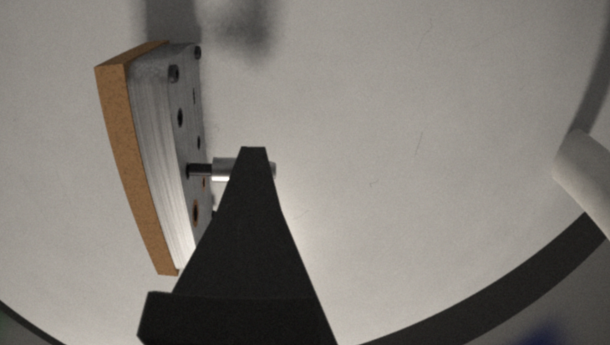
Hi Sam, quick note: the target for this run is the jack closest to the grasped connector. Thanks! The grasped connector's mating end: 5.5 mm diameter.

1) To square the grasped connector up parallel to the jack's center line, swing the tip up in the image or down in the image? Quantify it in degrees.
down, 0.5°
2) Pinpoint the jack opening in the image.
(187, 170)
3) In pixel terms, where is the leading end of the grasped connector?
(188, 169)
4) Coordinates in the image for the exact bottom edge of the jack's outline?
(187, 178)
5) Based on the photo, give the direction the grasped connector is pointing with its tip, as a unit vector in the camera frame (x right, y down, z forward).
[-1.00, -0.02, -0.09]
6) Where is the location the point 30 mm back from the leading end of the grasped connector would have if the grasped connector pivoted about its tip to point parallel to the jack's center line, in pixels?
(257, 170)
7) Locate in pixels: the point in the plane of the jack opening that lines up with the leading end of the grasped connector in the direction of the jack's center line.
(187, 169)
